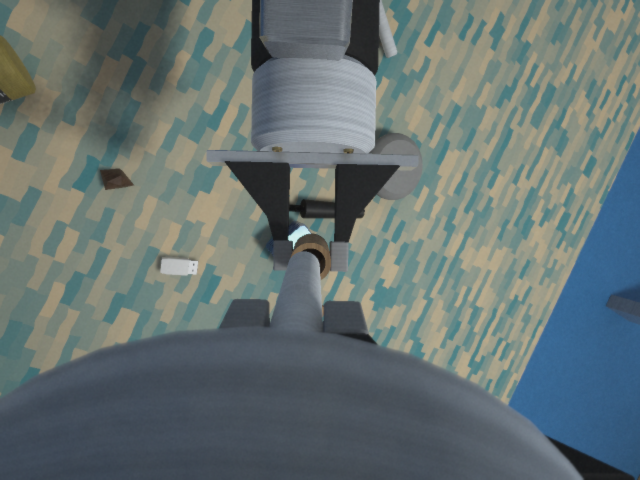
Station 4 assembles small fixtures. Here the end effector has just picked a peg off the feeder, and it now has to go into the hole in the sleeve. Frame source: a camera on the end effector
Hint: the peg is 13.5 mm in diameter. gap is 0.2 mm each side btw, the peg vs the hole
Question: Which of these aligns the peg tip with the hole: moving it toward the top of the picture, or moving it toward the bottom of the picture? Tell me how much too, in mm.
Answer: 1.9 mm down

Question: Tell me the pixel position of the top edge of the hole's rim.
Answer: (310, 248)

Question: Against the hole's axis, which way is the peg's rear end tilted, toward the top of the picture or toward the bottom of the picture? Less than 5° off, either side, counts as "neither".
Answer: neither

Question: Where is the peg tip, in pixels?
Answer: (303, 266)

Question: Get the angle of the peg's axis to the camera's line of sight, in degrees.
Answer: 14

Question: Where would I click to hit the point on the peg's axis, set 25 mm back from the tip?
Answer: (301, 282)

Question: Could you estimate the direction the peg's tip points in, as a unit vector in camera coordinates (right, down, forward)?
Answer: [-0.01, -0.17, 0.99]

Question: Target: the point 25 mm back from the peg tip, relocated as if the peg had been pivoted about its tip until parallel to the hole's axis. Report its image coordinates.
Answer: (301, 282)

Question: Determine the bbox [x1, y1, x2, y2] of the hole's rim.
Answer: [295, 248, 325, 277]

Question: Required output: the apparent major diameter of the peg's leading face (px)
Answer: 24

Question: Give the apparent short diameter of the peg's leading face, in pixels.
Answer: 23

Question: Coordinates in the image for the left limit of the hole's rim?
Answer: (295, 263)

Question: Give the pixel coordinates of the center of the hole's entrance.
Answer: (310, 263)

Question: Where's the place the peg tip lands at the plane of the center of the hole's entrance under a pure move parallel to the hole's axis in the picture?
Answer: (304, 258)
